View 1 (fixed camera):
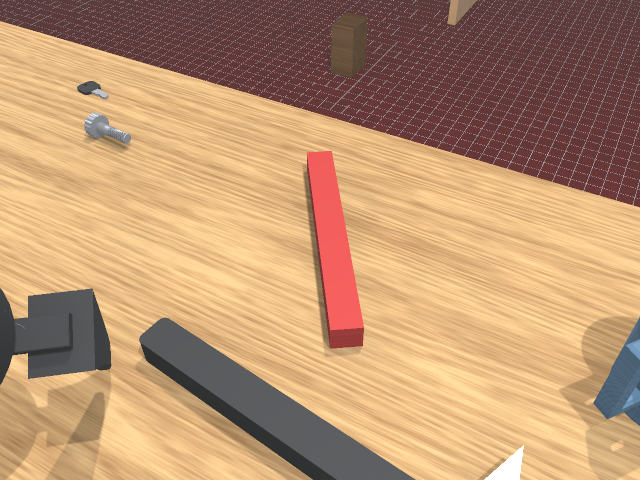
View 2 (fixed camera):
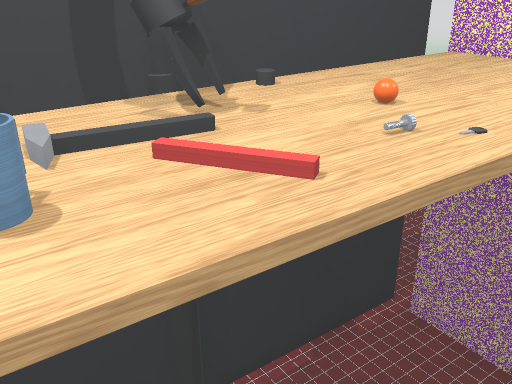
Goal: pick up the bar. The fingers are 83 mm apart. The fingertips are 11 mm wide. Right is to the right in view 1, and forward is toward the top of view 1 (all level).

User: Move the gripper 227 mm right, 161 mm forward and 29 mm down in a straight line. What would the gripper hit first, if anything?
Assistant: The hammer
